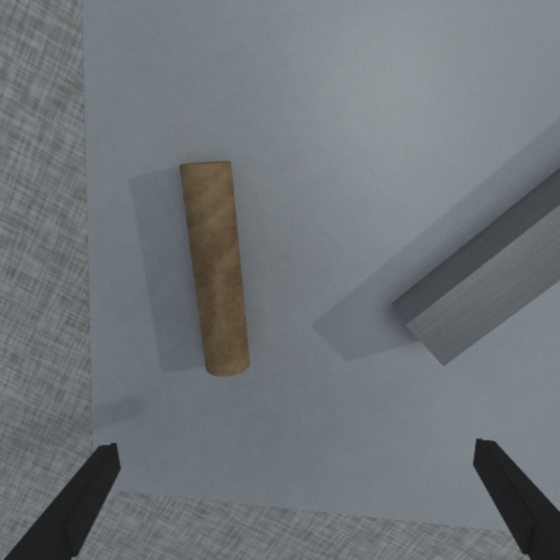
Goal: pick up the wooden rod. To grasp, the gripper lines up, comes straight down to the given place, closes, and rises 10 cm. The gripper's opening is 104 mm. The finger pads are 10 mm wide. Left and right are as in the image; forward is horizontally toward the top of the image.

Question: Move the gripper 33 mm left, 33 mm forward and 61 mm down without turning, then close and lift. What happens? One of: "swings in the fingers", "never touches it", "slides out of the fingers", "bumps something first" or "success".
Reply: never touches it
